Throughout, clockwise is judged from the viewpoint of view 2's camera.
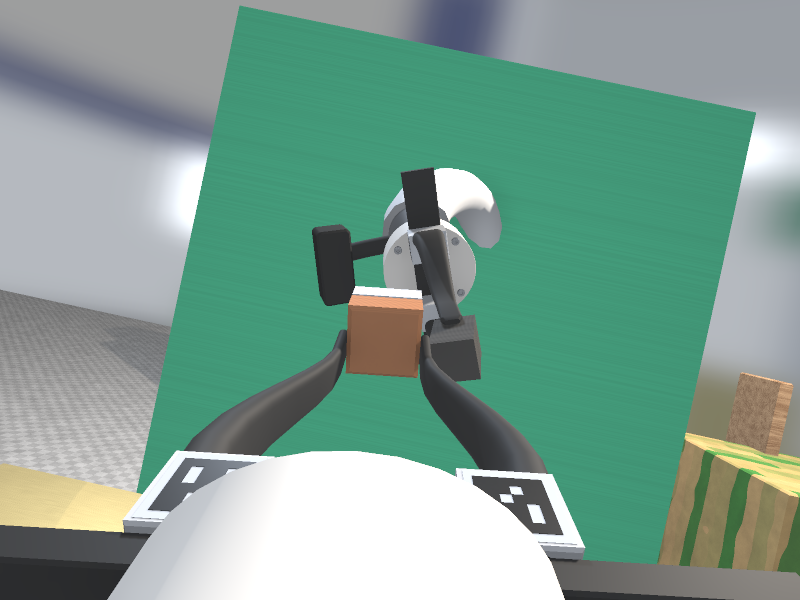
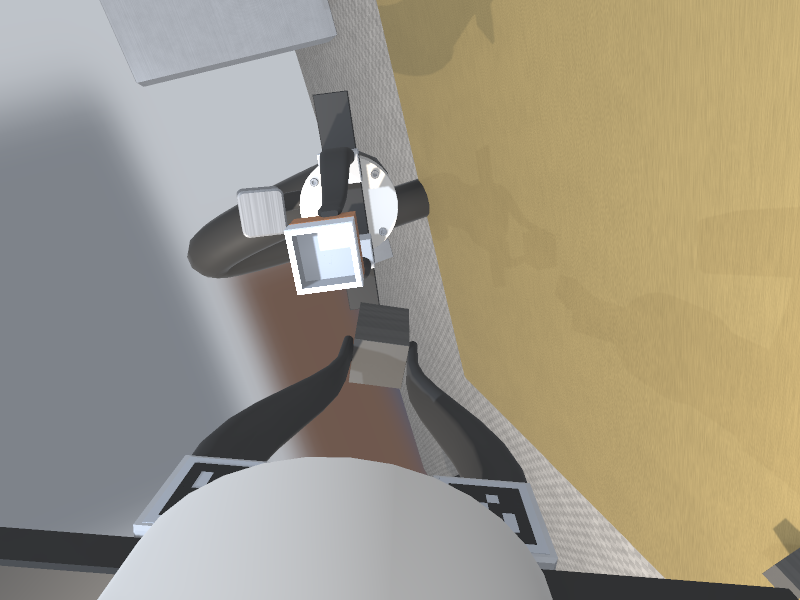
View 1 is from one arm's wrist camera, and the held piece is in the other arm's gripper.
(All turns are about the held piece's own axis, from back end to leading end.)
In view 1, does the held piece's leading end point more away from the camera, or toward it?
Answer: toward
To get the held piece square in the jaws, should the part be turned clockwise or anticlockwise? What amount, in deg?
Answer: 4° anticlockwise
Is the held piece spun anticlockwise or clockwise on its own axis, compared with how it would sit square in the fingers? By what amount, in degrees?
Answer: 4° clockwise
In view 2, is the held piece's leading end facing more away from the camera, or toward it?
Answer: away
